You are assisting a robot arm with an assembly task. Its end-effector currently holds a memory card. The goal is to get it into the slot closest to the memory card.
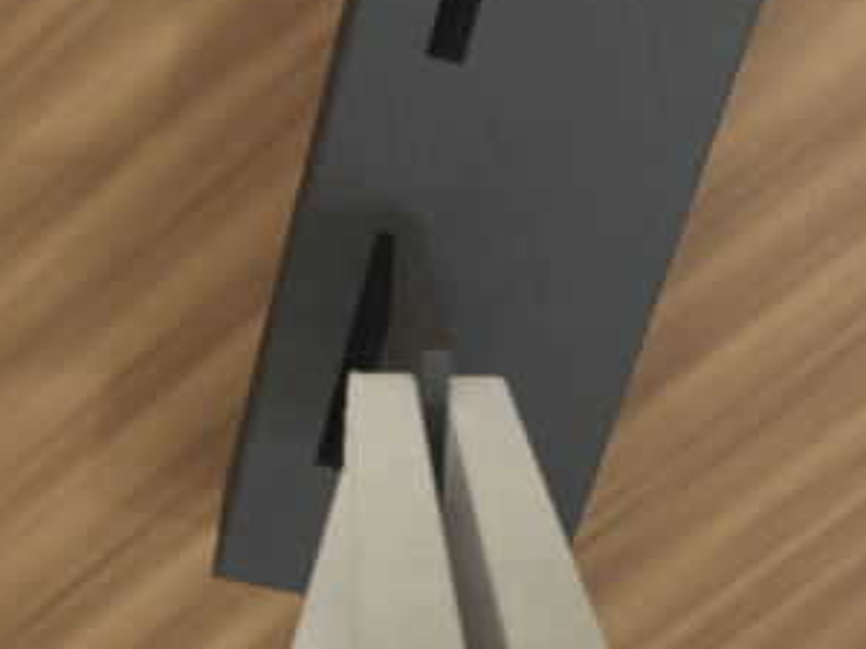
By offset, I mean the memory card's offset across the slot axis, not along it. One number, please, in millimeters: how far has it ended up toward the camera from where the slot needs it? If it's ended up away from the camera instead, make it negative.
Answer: +3 mm

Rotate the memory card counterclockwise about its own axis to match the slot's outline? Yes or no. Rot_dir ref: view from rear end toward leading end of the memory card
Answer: No

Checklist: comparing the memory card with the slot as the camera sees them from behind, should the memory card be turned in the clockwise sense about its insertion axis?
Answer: Yes

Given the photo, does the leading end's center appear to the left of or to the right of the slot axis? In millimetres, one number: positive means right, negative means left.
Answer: 4

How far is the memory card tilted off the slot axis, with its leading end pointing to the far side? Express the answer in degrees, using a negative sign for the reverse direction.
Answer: 2

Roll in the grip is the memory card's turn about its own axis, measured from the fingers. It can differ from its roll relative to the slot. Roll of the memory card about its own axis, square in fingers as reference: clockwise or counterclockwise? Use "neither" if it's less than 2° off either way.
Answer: neither

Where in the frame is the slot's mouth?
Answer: (362, 355)

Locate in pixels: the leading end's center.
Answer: (400, 334)

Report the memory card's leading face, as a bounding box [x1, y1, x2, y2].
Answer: [382, 212, 418, 449]

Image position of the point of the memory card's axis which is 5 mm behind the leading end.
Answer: (403, 355)

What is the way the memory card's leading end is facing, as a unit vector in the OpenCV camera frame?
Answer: [-0.02, -0.28, 0.96]

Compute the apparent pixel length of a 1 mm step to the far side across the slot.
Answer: 9.4

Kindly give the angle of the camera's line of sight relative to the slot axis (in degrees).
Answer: 26°

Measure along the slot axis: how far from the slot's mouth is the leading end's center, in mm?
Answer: 2 mm

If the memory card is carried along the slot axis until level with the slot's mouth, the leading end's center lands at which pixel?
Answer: (398, 326)
